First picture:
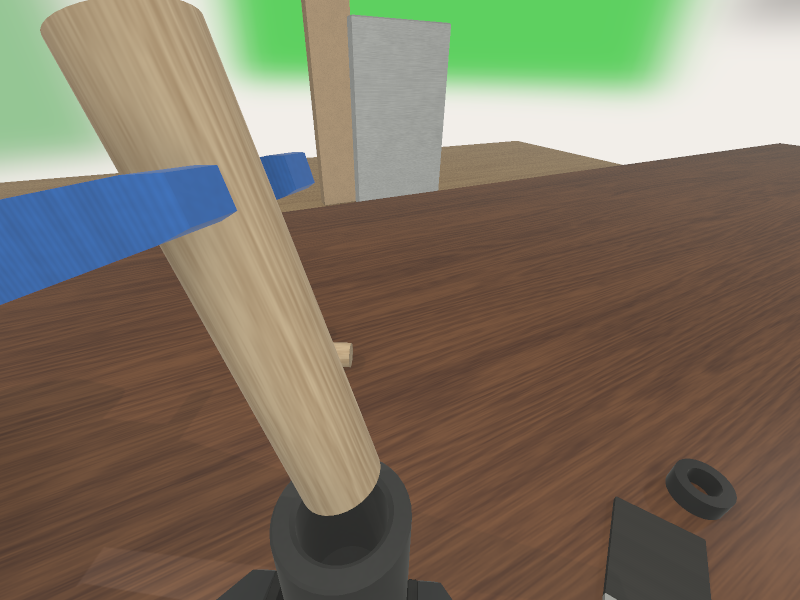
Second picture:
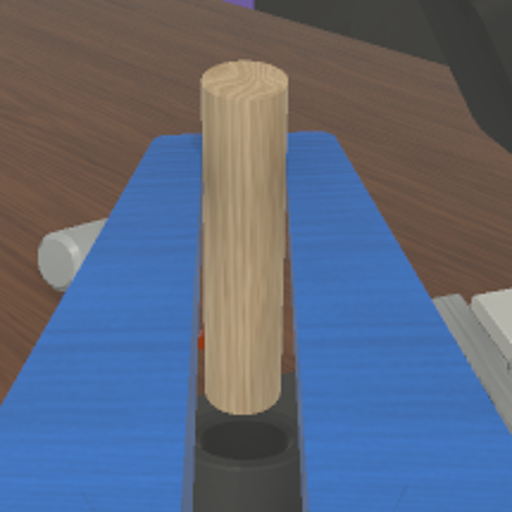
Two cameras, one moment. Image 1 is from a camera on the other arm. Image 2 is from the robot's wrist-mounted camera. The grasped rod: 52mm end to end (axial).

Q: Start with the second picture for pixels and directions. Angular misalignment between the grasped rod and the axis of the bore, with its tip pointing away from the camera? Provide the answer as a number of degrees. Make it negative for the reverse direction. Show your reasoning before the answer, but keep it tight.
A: If it were straight, the grasped rod would be seen about 65° from end-on
It's seen about 49° from end-on
Its tail end leans 65 - 49 = 16° closer to the camera, so its tip points farther from the camera
Answer: 16
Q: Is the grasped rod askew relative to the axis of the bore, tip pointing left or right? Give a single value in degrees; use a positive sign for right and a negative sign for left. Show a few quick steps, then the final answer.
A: Tip at x=242, y=389
50 mm back along its center line: x=244, y=92
If it were straight, that would be at x=245, y=58
The difference has a component of 0.2 px left
At about 7.45 px/mm, that's 0.2 / 7.45 = 0.0 mm
Its tail end leans asin(0.0 / 50) = 0° that way
Answer: 0
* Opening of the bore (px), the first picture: x=342, y=510
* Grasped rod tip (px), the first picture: x=341, y=475
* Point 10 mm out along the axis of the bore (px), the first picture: x=338, y=464
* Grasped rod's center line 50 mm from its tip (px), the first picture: x=142, y=55
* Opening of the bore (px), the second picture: x=244, y=436
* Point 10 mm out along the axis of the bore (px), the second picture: x=244, y=374
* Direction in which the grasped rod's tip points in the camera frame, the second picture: [-0.01, 0.86, 0.50]
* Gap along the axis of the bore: 7.5 mm
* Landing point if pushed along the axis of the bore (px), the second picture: x=242, y=435
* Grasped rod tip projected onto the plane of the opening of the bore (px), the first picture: x=343, y=509
